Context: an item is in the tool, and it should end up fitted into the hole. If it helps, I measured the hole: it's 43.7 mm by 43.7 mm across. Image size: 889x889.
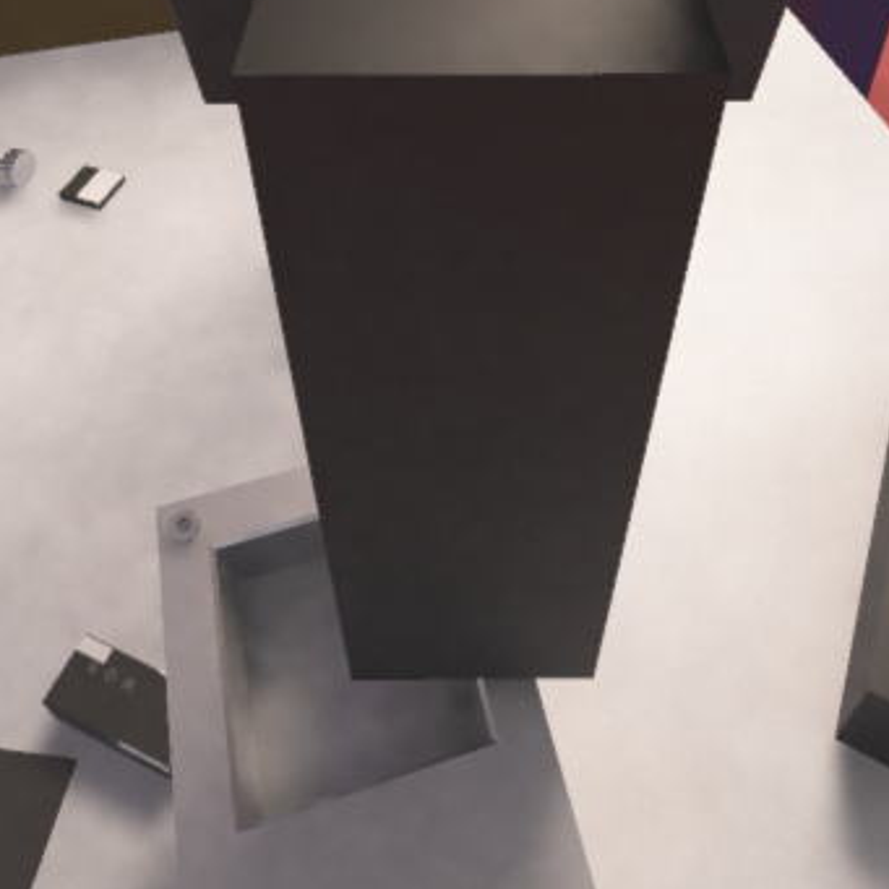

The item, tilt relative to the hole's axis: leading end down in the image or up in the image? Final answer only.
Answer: down
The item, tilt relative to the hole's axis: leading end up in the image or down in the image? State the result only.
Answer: down
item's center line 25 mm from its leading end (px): (471, 487)
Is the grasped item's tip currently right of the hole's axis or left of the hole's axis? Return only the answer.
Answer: right
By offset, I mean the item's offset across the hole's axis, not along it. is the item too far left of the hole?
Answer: no
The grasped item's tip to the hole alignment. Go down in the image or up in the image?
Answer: down
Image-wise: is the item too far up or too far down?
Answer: Too far up
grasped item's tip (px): (470, 554)
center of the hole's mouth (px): (344, 637)
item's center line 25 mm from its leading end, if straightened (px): (474, 514)
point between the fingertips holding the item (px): (476, 50)
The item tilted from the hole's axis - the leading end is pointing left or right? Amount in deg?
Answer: 1° right
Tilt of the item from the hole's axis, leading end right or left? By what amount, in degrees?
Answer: 1° right
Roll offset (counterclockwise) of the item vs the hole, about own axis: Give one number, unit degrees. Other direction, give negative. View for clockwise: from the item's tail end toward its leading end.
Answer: -16
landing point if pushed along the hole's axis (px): (470, 563)
